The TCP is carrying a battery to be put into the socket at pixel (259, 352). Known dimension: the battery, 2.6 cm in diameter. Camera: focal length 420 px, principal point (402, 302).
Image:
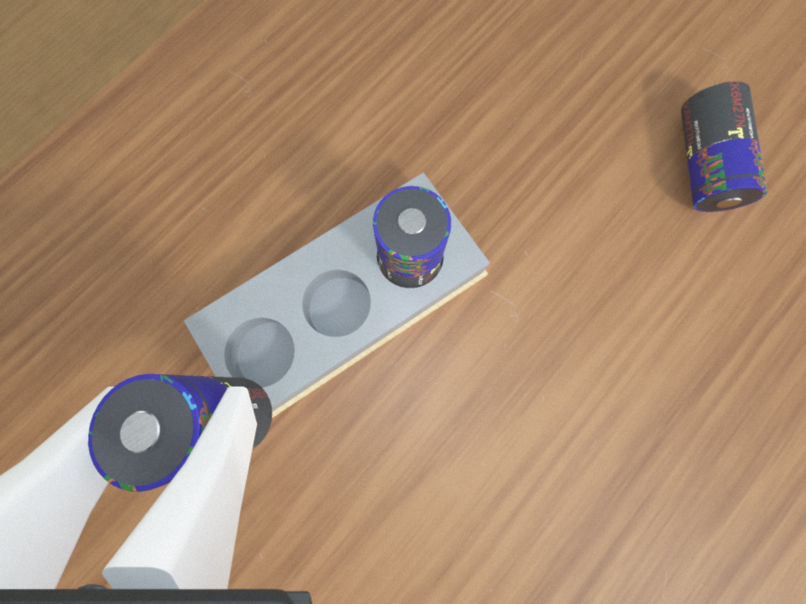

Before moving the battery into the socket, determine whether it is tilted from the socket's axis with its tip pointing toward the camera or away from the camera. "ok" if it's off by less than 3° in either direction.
ok

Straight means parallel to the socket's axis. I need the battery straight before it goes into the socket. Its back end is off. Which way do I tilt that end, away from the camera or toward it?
Toward the camera.
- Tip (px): (235, 415)
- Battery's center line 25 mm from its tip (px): (198, 421)
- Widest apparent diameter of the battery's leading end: 79 px
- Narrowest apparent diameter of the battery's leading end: 72 px
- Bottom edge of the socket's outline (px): (256, 388)
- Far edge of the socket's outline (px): (224, 351)
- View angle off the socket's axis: 19.2°
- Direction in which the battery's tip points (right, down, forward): [0.03, 0.19, 0.98]
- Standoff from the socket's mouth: 17.3 mm
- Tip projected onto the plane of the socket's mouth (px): (253, 412)
